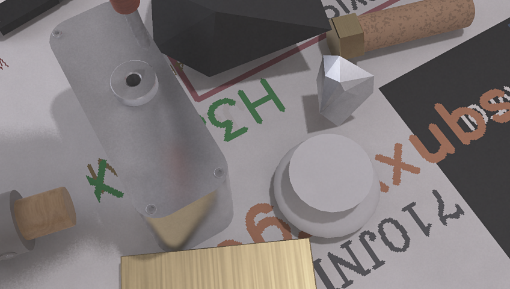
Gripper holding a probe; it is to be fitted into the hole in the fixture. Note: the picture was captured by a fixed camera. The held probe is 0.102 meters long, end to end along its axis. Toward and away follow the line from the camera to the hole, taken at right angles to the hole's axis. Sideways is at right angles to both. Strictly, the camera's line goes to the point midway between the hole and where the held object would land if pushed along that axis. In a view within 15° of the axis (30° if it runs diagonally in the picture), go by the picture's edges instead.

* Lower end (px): [147, 49]
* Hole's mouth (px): [133, 79]
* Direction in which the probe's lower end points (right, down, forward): [0.00, 0.24, 0.97]
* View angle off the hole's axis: 33.0 deg
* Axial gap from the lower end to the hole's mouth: 13.7 mm

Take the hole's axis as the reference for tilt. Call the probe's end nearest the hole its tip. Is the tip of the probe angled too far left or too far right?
Too far right

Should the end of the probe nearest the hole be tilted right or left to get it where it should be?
left

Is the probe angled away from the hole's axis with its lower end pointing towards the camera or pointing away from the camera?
Away

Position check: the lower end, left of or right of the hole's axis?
Right

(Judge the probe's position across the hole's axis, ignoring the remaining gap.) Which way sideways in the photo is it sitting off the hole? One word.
right

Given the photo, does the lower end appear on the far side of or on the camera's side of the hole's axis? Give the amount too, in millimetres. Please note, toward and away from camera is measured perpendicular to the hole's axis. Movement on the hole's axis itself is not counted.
Far side, 2.4 mm
